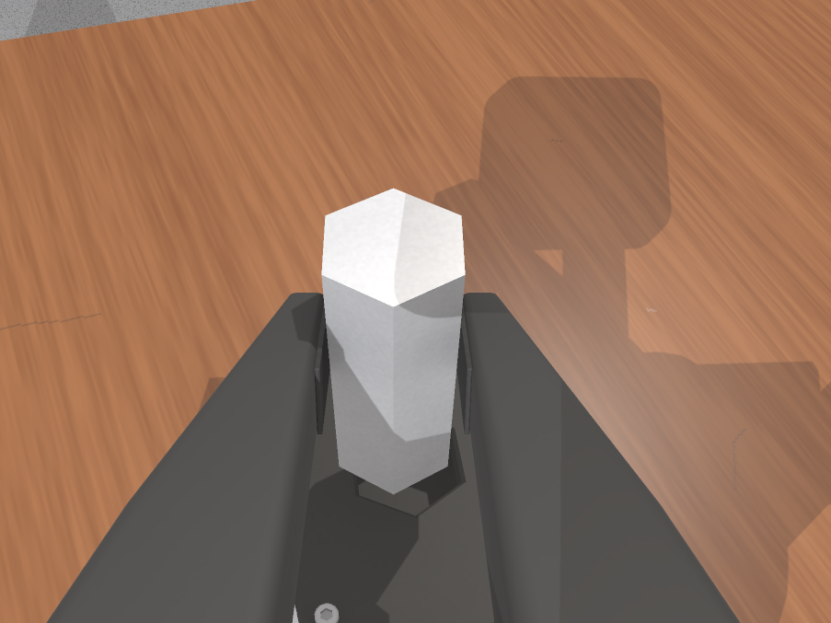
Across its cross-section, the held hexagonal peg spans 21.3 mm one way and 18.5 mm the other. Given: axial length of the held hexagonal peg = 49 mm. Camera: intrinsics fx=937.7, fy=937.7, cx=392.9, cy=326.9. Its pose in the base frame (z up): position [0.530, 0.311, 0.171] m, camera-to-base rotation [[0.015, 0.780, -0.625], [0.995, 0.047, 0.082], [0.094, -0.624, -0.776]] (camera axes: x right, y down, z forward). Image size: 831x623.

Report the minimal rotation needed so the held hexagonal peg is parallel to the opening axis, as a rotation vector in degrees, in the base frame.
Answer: [0, 0, 0]
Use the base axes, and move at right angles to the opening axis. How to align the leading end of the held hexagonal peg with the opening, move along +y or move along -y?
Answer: +y
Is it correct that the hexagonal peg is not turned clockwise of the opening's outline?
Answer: No
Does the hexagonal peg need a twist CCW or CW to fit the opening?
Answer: It needs an 8° twist CCW.
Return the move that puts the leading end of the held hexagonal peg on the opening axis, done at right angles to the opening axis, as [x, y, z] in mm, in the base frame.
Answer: [-2.5, 2.4, 0.3]
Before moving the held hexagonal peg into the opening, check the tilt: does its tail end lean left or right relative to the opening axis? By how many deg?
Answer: 0°
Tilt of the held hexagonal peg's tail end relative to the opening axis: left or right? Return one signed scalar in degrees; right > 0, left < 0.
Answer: 0
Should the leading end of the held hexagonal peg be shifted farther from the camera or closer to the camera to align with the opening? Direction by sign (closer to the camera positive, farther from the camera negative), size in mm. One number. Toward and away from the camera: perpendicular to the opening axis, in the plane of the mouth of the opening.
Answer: -2.6
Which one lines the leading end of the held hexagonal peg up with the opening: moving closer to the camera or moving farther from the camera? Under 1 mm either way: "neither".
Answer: farther
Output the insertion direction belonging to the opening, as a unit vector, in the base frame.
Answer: [-0.01, 0.09, -1.00]
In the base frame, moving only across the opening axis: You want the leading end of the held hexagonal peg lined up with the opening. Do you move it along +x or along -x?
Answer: -x
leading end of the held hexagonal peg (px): (393, 439)
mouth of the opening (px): (406, 461)
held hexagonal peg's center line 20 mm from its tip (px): (393, 372)
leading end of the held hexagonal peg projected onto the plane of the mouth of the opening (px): (393, 473)
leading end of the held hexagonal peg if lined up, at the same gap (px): (407, 426)
